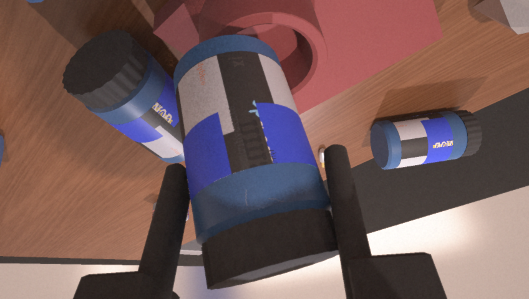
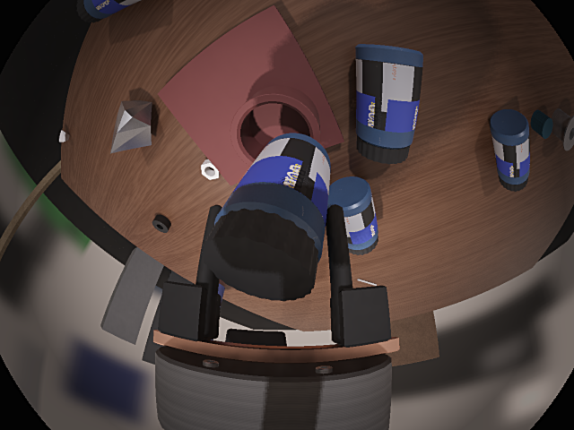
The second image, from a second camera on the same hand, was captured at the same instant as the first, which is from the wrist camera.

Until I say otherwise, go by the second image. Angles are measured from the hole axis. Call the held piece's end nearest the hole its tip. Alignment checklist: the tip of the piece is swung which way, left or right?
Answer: right

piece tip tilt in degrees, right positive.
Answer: 6.7

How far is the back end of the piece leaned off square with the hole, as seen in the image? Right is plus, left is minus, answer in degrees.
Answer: -6.7°

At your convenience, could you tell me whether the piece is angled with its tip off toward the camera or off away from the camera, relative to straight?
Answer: Away

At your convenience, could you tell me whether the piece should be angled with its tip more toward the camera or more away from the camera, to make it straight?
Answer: Toward

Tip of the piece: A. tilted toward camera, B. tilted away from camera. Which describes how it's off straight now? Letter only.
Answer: B

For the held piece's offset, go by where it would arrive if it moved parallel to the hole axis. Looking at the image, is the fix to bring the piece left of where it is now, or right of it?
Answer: The fix is to bring it left.

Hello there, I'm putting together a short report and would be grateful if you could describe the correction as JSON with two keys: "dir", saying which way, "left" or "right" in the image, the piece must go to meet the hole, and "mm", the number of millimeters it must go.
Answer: {"dir": "left", "mm": 17.9}

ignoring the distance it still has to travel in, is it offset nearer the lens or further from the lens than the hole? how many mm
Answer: further from the lens, 9.4 mm

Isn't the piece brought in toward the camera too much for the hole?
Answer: No

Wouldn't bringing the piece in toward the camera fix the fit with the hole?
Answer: Yes
